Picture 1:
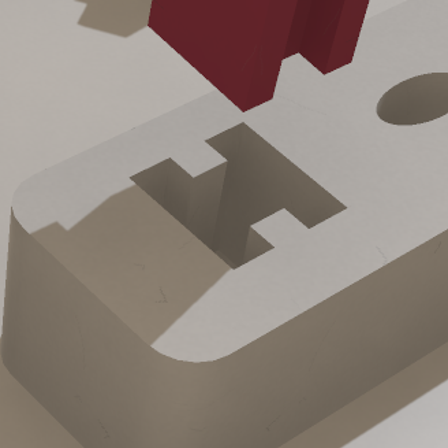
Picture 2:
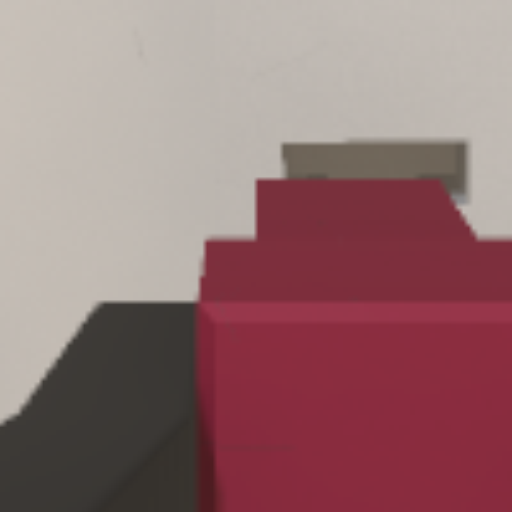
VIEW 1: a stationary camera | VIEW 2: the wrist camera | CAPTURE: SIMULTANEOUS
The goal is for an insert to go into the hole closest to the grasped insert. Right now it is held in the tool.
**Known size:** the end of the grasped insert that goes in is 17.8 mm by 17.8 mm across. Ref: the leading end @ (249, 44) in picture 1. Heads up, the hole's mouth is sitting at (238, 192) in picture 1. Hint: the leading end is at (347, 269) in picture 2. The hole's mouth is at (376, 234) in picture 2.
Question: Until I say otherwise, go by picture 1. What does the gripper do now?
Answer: Move the insert 2 mm to the right and 2 mm nearer to the camera. Then slide it straight in.
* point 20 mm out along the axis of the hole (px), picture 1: (263, 69)
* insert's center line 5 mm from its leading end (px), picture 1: (257, 11)
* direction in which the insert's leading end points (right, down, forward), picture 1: [-0.16, 0.64, 0.75]
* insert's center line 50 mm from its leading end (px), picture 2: (382, 409)
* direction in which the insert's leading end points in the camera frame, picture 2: [0.00, 0.00, 1.00]
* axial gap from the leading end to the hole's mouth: 22 mm
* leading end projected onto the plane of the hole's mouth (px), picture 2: (347, 230)
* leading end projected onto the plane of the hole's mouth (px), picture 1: (224, 177)
